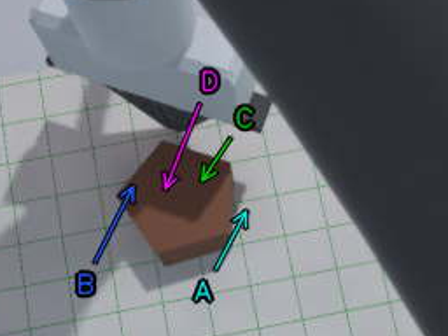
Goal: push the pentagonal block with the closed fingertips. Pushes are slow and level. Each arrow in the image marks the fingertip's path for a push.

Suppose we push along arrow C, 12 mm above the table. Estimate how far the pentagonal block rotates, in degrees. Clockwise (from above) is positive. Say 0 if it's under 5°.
0
